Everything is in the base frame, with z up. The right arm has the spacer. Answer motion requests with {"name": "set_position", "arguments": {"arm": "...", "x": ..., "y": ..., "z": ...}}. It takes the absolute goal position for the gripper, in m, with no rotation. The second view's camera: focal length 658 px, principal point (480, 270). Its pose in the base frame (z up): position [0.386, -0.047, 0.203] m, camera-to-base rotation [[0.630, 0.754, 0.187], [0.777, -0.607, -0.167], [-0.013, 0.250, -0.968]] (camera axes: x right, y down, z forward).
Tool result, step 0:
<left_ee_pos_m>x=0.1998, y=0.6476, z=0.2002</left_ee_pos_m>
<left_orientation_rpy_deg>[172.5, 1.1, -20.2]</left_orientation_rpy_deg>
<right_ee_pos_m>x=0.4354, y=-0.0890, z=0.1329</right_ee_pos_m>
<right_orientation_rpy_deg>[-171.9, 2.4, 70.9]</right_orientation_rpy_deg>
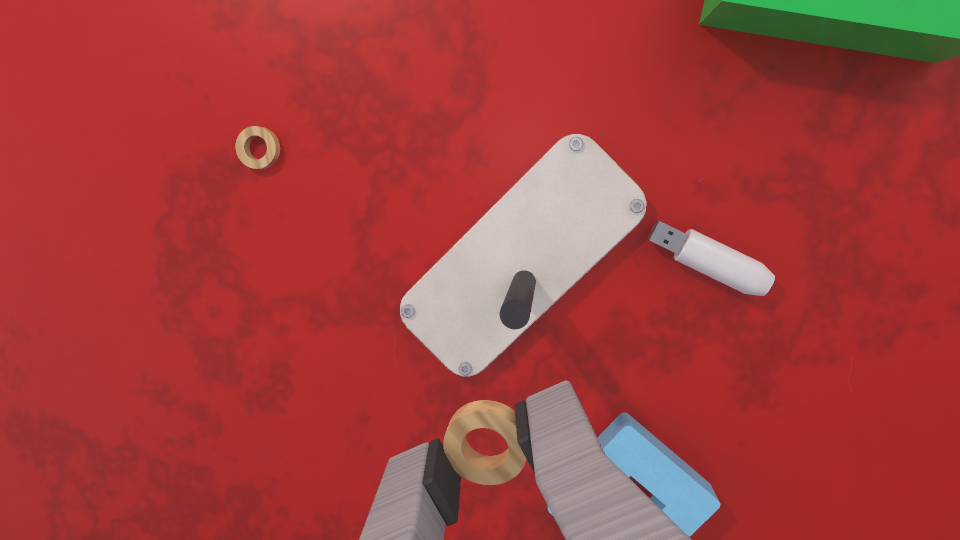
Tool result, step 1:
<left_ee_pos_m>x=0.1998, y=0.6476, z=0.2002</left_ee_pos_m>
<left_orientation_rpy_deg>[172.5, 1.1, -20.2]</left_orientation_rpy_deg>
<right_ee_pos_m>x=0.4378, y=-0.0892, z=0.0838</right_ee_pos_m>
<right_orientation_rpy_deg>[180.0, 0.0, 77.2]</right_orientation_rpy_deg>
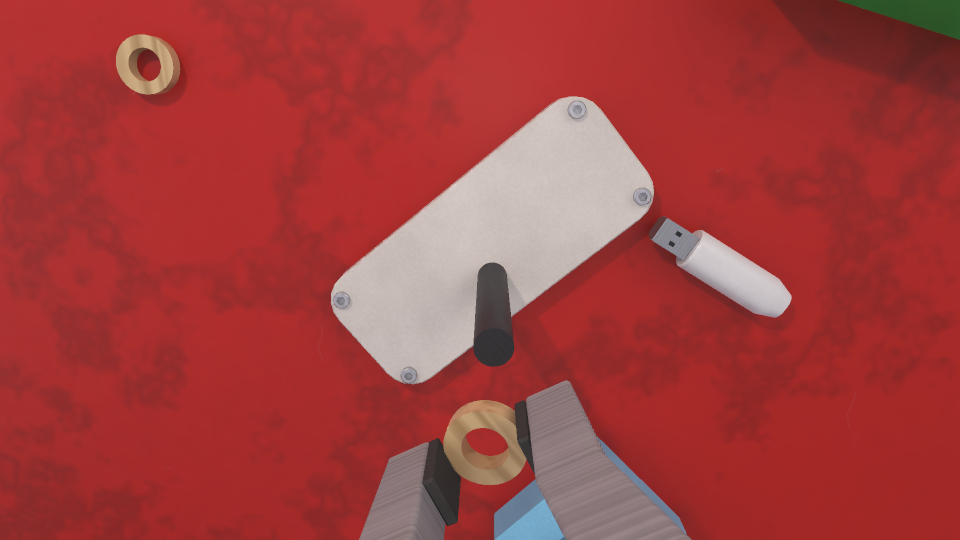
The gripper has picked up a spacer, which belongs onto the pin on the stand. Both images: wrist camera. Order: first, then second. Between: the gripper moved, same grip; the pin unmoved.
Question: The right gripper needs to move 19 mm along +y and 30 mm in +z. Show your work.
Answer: Now at x=0.4378, y=-0.0892, z=0.0838
Move by x=0.0000, y=0.0190, z=0.0300
x: 0.4378 + 0.0000 = 0.4378
y: -0.0892 + 0.0190 = -0.0702
z: 0.0838 + 0.0300 = 0.1138
Answer: {"name": "set_position", "arguments": {"arm": "right", "x": 0.4378, "y": -0.0702, "z": 0.1138}}
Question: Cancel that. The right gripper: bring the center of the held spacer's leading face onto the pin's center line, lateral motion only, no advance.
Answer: {"name": "set_position", "arguments": {"arm": "right", "x": 0.4280, "y": -0.0799, "z": 0.0838}}
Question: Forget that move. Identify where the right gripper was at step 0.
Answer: x=0.4354, y=-0.0890, z=0.1329
